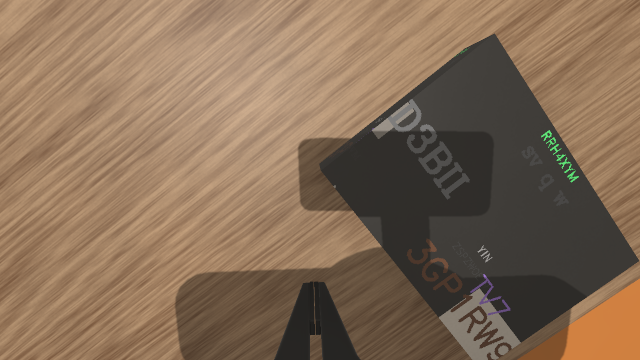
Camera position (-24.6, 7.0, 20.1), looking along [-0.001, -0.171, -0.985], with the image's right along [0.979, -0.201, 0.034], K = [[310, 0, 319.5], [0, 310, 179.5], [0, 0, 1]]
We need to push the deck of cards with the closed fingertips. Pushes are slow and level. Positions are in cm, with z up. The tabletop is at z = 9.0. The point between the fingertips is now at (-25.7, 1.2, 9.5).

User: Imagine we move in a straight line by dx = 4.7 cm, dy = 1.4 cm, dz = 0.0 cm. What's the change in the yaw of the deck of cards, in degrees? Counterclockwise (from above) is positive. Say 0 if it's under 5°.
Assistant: 0
